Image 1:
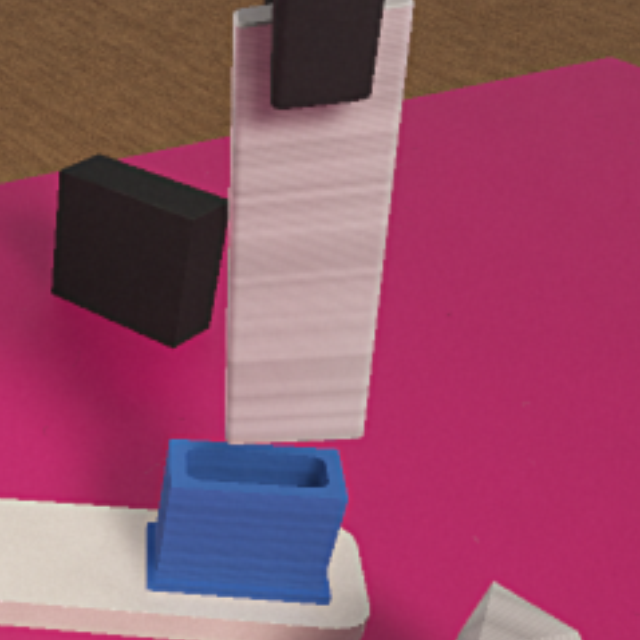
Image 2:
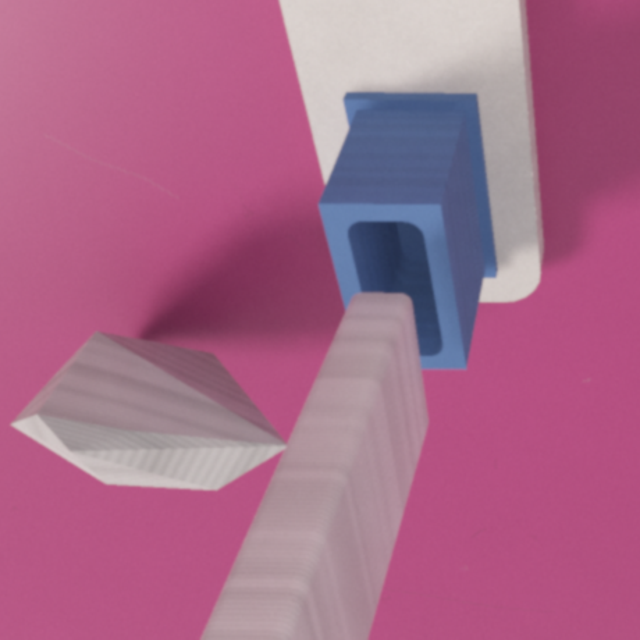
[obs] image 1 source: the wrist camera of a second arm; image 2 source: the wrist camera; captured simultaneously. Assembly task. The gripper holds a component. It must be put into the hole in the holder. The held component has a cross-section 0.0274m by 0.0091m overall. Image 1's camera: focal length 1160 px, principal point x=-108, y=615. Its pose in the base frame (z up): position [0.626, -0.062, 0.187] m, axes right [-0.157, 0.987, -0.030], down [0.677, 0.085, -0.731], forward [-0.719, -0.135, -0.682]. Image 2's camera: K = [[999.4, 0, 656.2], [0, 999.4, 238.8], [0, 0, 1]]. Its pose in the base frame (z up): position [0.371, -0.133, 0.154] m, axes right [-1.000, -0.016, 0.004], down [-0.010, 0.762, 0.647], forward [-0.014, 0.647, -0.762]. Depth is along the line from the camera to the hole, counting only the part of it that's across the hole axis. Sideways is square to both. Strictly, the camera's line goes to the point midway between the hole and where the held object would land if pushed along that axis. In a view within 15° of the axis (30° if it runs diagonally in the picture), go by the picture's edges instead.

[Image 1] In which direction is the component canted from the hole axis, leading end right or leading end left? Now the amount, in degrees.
Right, 8°

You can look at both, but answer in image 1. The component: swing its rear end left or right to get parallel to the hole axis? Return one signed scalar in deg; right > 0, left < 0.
8

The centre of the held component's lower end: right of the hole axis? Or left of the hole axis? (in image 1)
Right

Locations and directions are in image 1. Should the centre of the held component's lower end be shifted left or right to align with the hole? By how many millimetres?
Left, 5.5 mm

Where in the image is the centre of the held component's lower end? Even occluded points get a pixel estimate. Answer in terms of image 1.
x=292, y=430

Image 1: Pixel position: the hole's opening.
x=256, y=467

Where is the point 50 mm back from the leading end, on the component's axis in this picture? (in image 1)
x=307, y=202

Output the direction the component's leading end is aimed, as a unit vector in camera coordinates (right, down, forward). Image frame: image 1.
[0.17, 0.73, 0.66]

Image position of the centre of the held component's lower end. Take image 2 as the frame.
x=392, y=362

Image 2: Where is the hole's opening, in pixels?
x=397, y=292

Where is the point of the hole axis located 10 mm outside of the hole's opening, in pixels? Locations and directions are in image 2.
x=385, y=337

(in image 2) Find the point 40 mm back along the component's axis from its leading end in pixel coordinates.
x=320, y=566

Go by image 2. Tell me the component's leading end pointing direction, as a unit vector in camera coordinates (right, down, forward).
[0.00, -0.53, 0.85]

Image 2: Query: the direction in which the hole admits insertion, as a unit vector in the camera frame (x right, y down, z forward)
[0.00, -0.65, 0.76]

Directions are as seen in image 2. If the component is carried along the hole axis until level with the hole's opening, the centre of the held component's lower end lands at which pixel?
x=404, y=317

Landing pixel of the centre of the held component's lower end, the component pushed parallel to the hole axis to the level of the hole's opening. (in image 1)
x=282, y=469
